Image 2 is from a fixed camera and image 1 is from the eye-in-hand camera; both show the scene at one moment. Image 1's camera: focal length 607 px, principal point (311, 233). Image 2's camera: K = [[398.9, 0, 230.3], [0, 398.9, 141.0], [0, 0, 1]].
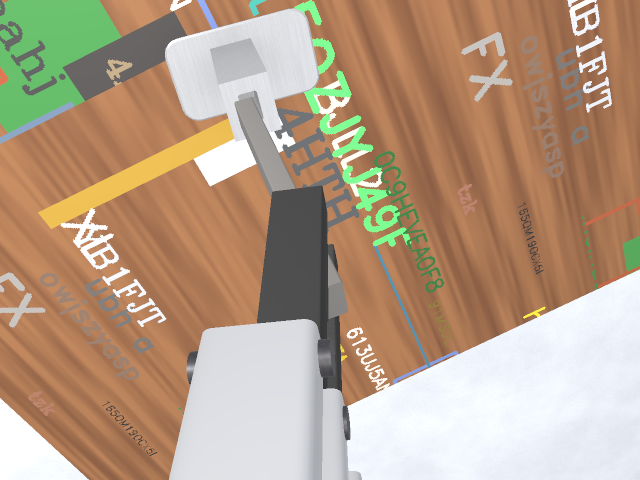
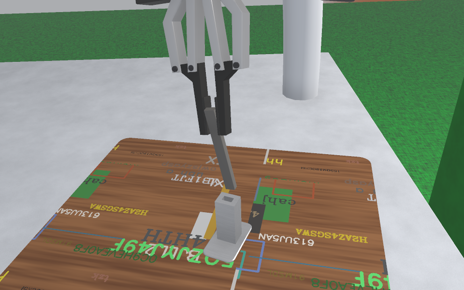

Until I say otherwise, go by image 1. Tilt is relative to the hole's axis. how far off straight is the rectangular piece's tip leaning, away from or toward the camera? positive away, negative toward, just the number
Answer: -10°
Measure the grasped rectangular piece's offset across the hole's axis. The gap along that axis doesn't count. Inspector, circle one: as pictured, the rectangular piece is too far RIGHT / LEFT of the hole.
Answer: Left
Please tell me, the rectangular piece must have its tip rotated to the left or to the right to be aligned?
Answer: To the right.
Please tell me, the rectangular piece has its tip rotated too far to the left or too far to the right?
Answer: Too far to the left.
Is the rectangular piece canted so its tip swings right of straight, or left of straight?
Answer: Left
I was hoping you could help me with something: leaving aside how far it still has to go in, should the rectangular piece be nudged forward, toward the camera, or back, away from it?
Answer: back
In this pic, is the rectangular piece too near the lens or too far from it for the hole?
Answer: Too near
